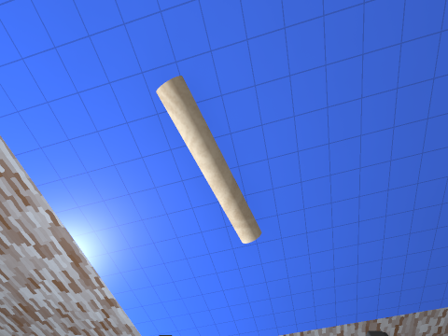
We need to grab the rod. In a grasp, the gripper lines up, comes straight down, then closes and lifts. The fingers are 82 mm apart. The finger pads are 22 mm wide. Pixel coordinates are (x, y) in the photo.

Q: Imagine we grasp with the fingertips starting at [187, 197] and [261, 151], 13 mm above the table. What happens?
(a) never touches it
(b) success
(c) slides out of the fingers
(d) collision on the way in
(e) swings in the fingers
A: b
